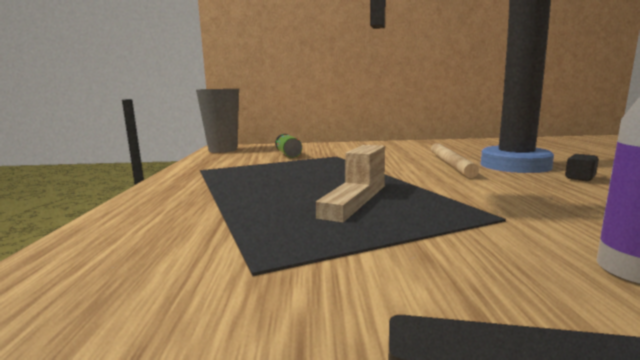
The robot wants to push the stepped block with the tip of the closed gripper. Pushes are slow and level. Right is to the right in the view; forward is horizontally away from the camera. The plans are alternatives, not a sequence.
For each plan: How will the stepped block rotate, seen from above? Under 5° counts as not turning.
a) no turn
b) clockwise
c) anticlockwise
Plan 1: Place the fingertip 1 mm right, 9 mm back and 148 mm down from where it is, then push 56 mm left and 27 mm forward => b
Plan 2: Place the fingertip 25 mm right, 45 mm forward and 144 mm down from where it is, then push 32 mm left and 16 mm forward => c
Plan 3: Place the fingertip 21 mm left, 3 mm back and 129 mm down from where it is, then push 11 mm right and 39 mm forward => a
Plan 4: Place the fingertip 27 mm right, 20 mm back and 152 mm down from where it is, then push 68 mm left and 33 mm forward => b
